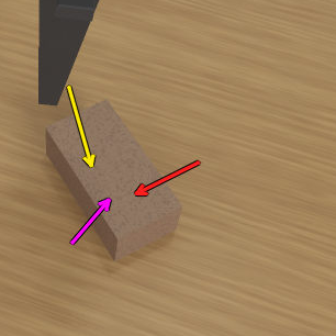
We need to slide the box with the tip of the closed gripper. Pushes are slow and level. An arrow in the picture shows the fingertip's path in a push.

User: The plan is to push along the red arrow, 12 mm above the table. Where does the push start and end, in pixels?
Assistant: From (198, 162) to (136, 193)

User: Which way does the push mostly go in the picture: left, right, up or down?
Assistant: left

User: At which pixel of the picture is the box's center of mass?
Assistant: (110, 178)

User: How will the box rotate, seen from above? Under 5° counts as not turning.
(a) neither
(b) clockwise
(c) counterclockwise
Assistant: b
